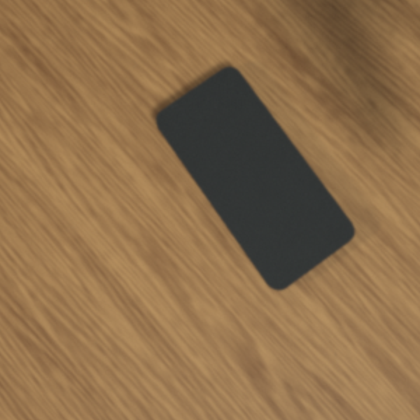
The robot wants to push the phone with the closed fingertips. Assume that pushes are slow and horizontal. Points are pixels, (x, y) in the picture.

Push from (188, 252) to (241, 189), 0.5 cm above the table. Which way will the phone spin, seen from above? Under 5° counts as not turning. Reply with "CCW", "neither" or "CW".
neither
